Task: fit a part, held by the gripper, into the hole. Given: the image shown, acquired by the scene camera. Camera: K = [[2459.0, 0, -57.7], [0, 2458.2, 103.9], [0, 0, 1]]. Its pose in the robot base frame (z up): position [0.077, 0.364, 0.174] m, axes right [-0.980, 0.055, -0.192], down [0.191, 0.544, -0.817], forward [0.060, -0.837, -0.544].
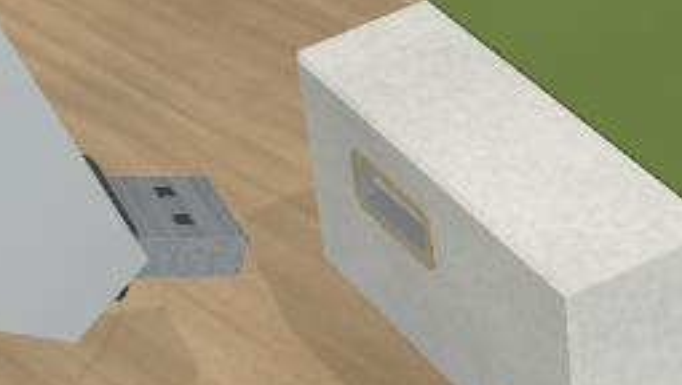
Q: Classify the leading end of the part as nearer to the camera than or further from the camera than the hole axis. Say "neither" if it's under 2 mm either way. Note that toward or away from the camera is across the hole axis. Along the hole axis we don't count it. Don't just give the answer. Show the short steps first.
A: Tip at (223, 224), hole at (391, 208)
Gap along the axis ≈ 14.0 mm
Pushed straight in, it lands at (347, 172)
Its miss has a component of 26.2 px further from the camera
Scale that way ≈ 3.69 px/mm
Offset = 26.2 / 3.69 = 7.1 mm
Final answer: further
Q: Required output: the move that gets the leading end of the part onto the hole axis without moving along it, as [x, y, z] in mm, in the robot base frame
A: [-2.8, 8.1, 0.8]
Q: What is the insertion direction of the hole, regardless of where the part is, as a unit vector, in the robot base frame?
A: [-0.94, -0.33, 0.00]
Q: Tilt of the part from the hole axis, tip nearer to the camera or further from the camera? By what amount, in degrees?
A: further, 7 degrees
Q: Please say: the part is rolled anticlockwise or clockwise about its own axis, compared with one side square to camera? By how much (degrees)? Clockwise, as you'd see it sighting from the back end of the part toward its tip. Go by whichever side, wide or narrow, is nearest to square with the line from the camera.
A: clockwise, 31 degrees
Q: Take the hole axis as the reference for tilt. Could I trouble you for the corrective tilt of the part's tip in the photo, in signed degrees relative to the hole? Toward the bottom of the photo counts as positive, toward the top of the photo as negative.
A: -20°
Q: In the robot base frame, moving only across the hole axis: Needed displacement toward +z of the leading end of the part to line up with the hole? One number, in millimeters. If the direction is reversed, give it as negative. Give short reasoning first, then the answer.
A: Move toward the bottom of the picture ≈ 4.9 mm, along [-0.21, 0.60, -0.77]
Move further from the camera ≈ -7.1 mm, along [0.25, -0.73, -0.64]
z: 4.9 × -0.77 + -7.1 × -0.64 = 0.8 mm
Final answer: 0.8
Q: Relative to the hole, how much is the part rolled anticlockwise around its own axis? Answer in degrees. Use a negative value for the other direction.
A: 0
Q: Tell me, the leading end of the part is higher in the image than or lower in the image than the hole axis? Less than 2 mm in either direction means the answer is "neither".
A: higher
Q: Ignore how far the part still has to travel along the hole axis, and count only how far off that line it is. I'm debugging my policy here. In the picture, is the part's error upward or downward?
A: Upward
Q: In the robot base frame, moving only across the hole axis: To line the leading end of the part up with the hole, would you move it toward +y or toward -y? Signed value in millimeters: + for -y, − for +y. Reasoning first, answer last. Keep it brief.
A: Move toward the bottom of the picture ≈ 4.9 mm, along [-0.21, 0.60, -0.77]
Move further from the camera ≈ -7.1 mm, along [0.25, -0.73, -0.64]
y: 4.9 × 0.6 + -7.1 × -0.73 = 8.1 mm
Final answer: -8.1
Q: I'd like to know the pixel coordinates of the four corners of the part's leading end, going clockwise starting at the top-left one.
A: (206, 174), (249, 237), (240, 276), (198, 213)
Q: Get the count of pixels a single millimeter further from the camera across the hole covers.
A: 3.8
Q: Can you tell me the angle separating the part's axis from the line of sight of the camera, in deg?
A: 67 degrees
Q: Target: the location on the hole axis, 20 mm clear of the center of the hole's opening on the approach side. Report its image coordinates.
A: (209, 286)
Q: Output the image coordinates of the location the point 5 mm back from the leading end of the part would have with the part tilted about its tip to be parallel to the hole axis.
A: (178, 243)
